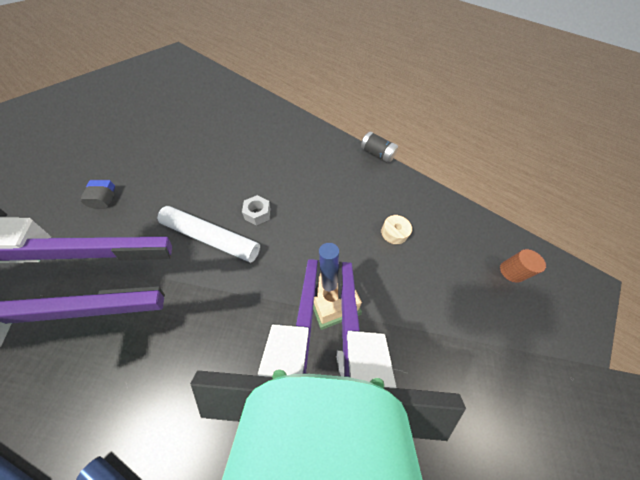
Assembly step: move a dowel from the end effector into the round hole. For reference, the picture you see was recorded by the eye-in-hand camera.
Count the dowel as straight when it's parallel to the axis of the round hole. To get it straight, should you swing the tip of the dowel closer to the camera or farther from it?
farther

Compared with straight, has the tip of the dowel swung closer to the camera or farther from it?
closer

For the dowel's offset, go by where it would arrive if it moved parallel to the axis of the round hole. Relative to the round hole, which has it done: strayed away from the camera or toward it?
away

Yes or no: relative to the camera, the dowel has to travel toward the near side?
Yes

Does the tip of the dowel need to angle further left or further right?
Further left

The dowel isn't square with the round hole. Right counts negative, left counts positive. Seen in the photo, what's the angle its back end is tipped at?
3°

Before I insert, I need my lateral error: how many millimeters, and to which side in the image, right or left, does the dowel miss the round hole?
2 mm, left
